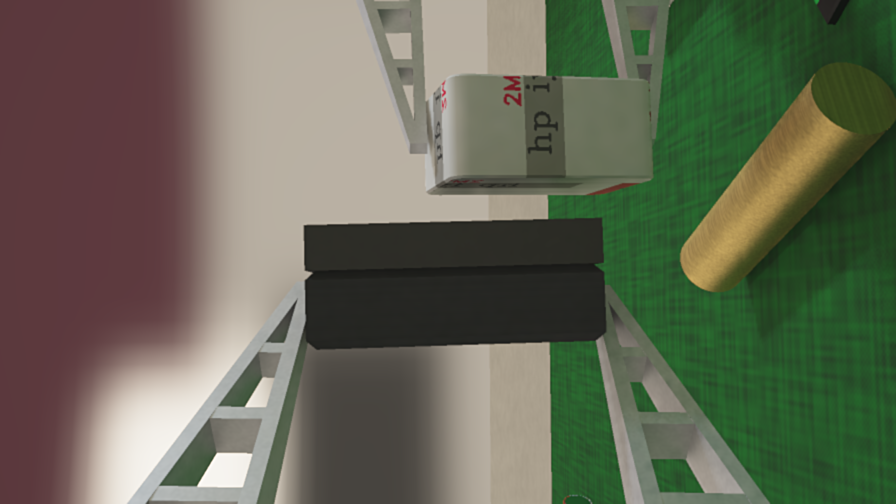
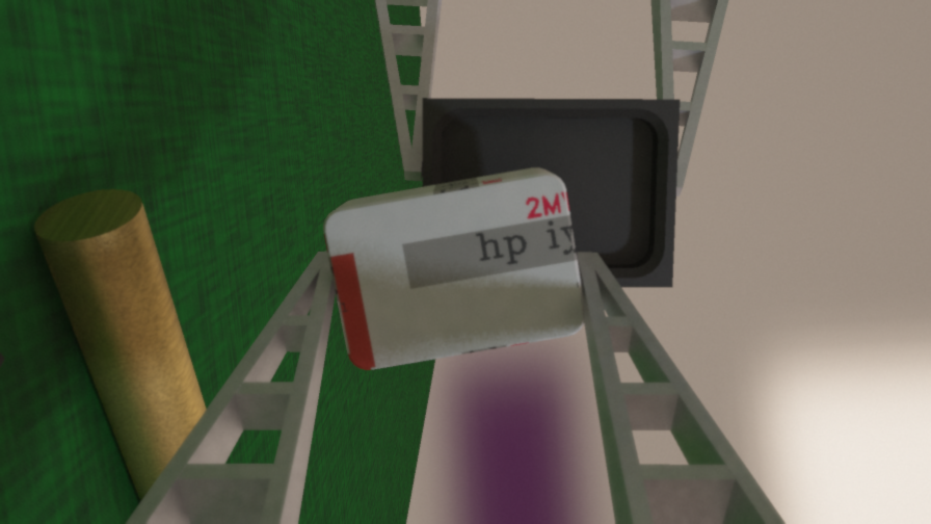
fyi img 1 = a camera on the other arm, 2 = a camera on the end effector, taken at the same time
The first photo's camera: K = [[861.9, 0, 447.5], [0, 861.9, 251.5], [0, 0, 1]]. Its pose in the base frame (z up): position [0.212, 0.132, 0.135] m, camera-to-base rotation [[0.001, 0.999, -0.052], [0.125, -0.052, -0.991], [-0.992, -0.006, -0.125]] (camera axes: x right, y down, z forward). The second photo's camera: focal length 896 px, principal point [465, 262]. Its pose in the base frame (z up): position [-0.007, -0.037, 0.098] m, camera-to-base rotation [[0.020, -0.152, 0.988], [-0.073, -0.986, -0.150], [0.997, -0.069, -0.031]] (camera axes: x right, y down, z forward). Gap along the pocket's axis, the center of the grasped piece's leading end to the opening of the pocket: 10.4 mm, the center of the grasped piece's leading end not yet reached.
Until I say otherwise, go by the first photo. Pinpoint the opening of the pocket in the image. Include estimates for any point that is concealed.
[448, 229]
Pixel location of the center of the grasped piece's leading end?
[535, 187]
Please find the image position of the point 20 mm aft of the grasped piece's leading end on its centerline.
[532, 102]
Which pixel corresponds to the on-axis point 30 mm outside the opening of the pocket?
[444, 93]
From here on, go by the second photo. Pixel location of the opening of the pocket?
[549, 194]
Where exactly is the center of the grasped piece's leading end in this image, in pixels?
[455, 256]
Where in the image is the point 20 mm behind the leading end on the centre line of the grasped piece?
[455, 271]
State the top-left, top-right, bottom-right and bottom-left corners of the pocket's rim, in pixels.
[440, 116], [660, 117], [655, 269], [440, 269]
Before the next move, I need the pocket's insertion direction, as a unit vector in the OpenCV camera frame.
[-0.01, -0.15, 0.99]
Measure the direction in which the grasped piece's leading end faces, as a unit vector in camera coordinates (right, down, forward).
[-0.01, -0.15, 0.99]
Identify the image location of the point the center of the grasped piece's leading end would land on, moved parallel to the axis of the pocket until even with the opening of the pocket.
[455, 250]
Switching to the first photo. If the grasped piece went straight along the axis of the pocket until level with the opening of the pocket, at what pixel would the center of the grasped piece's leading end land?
[536, 231]
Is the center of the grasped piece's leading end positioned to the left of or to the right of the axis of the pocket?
right
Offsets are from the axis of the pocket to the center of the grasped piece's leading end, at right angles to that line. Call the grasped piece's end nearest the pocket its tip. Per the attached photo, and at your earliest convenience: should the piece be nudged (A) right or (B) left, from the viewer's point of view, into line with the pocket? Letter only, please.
B
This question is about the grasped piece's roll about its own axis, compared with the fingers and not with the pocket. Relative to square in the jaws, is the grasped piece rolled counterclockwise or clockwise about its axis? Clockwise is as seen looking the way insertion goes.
counterclockwise
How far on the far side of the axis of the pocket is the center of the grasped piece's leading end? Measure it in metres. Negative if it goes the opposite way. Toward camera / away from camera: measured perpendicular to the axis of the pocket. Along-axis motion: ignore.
+0.0150
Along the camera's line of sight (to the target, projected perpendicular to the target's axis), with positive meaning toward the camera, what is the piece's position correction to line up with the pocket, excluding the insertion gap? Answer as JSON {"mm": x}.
{"mm": 15.0}
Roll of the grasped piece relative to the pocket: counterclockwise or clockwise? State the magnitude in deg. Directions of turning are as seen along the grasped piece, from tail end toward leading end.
counterclockwise, 10°
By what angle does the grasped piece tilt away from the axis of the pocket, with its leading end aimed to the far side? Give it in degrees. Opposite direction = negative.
0
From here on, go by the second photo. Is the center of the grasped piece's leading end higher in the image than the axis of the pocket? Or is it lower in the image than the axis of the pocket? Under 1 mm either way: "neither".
lower
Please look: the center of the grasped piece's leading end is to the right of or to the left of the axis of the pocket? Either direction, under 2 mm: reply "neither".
left
